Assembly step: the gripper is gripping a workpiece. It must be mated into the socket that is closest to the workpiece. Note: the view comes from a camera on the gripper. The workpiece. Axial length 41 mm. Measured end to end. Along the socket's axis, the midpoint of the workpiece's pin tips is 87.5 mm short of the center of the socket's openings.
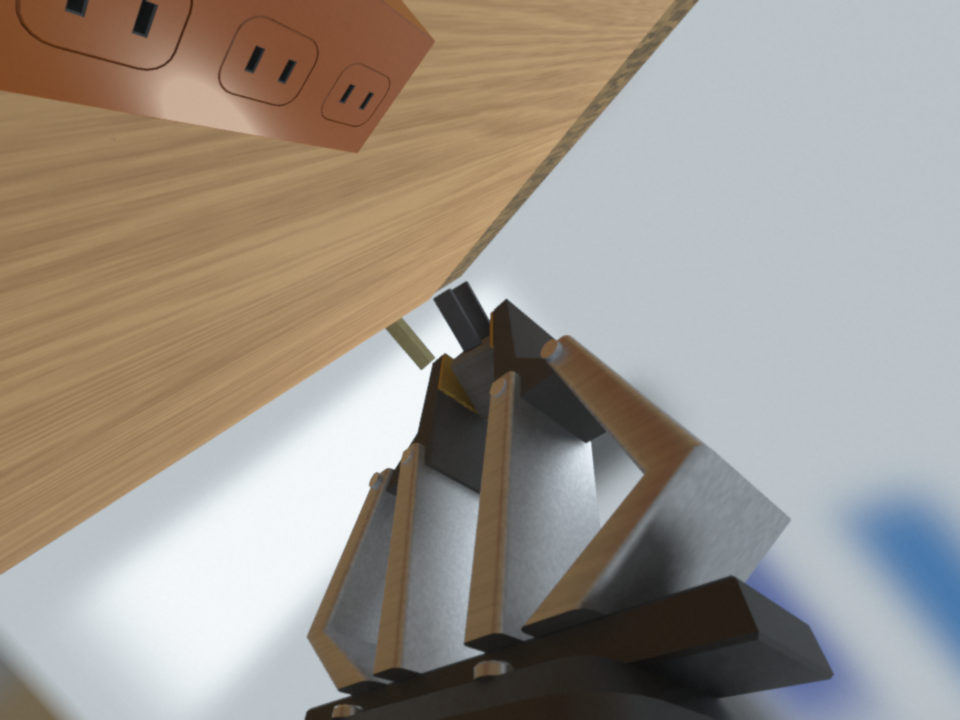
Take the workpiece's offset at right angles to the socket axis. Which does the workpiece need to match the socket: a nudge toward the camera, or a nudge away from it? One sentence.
It needs a nudge away from the camera.

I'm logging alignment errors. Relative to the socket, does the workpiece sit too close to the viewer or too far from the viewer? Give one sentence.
It sits too close to the viewer.

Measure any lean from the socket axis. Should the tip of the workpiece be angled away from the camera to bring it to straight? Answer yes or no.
yes

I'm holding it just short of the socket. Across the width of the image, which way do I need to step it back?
To the right.

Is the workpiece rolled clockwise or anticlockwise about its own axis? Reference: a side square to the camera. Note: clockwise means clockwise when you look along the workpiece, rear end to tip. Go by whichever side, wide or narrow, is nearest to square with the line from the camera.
anticlockwise
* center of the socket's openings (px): (271, 66)
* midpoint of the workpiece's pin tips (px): (450, 289)
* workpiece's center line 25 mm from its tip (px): (490, 359)
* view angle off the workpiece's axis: 87 degrees
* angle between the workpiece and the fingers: 64 degrees
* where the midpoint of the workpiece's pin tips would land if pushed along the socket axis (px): (261, 63)
